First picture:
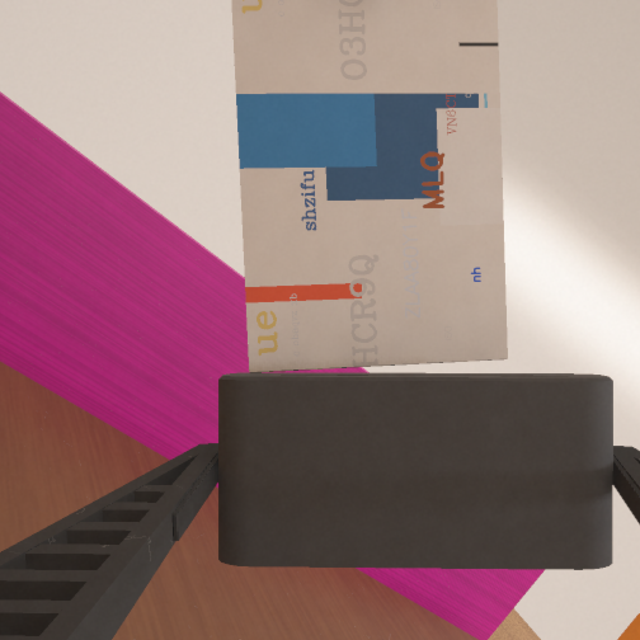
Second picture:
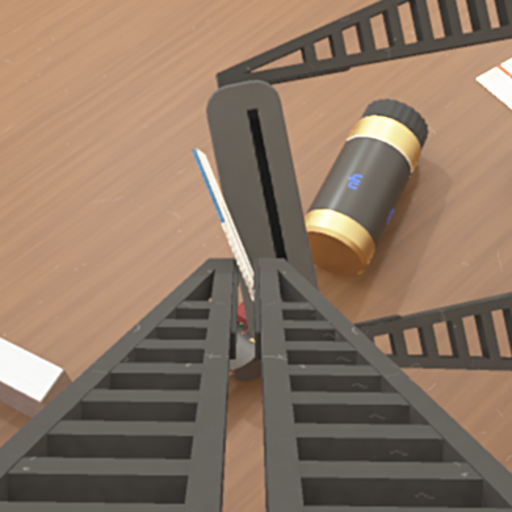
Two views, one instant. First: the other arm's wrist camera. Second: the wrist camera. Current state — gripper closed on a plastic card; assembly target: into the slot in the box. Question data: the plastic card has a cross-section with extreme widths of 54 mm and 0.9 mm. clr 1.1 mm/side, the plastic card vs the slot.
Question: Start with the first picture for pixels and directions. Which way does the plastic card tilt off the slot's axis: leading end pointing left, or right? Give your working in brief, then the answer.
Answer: Leading end at [381, 366]
50 mm back along its center line: [371, 121]
If it were straight, that would be at [382, 123]
The difference has a component of 9.7 px left
At about 4.88 px/mm, that's 9.7 / 4.88 = 2.0 mm
Its rear end leans asin(2.0 / 50) = 2° that way, so its leading end points right
So: right

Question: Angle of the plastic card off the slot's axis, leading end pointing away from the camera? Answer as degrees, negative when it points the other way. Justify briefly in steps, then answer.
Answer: If it were straight, the plastic card would be seen about 88° from end-on
It's seen about 85° from end-on
Its rear end leans 88 - 85 = 3° toward the camera, so its leading end points away from the camera
So: 3

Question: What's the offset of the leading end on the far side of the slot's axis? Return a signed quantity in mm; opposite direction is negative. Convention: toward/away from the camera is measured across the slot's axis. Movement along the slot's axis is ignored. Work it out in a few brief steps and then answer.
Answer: Leading end at [381, 366], slot at [424, 375]
Gap along the axis ≈ 1.5 mm
Pushed straight in, it lands at [381, 373]
Its miss has a component of 2.2 px away from the camera
Scale that way ≈ 0.2 px/mm
Offset = 2.2 / 0.2 = 11.0 mm
So: 11.0

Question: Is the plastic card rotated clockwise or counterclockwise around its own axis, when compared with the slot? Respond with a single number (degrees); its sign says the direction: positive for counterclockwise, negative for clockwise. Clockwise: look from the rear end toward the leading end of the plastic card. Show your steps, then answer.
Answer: Across its leading end, its midline runs from [256, 372] to [501, 359]
Matched to the slot, that would run from [258, 370] to [505, 361]
So it's rolled about 11° counterclockwise
So: 11

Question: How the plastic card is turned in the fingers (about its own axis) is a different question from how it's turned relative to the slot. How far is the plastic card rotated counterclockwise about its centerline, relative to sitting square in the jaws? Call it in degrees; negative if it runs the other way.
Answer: 23
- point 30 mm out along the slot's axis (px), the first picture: [424, 221]
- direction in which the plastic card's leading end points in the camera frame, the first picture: [0.04, 1.00, 0.06]
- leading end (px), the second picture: [240, 244]
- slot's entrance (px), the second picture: [271, 206]
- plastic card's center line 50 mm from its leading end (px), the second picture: [244, 263]
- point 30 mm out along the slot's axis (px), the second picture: [269, 208]
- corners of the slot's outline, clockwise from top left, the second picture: [246, 110], [257, 108], [296, 304], [285, 306]
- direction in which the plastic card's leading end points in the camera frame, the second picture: [-0.01, 0.01, 1.00]
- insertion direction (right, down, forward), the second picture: [0.05, 0.04, 1.00]
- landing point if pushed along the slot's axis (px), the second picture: [240, 244]

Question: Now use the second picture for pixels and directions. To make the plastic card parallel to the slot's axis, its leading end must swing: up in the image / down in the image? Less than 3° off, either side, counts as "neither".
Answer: neither

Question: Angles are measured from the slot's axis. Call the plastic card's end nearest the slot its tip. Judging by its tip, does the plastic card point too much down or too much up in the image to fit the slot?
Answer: up
